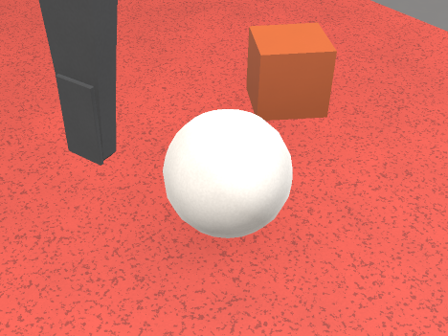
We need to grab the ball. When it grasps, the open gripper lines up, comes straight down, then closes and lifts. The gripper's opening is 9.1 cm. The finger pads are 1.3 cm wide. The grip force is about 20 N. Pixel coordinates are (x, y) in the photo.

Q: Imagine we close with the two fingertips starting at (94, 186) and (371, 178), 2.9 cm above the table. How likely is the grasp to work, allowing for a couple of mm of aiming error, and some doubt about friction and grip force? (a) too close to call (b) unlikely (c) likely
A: a
